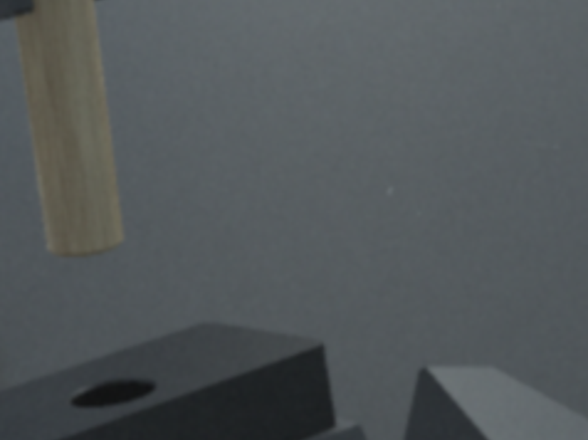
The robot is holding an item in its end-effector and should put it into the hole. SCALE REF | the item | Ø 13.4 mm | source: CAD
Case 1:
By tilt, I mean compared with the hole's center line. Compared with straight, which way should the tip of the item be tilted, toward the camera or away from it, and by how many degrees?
Toward the camera, 4°
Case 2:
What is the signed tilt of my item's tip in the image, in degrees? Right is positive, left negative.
-3°
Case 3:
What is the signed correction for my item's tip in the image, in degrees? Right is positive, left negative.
3°
